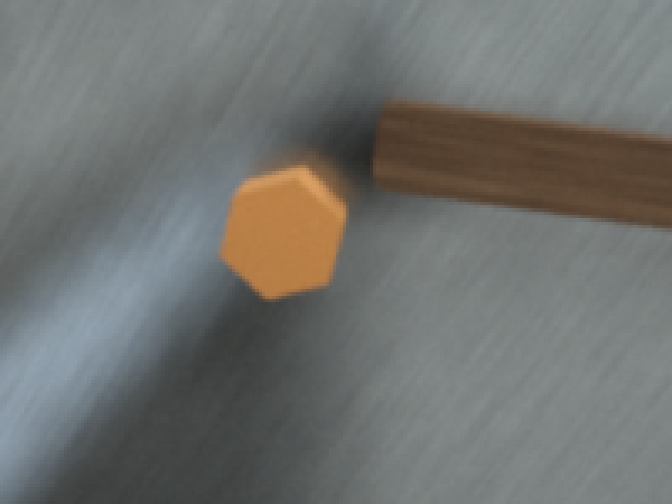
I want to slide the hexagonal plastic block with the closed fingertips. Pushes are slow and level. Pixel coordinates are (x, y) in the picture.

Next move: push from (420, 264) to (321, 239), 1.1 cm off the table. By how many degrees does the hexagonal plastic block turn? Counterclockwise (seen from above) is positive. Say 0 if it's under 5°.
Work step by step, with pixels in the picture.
In the picture, it goes mostly left.
The center of mass is at (285, 230).
The push's line passes through the center of mass.
Pushing left, through the center of mass, slides it with almost no turn.
Answer: 0
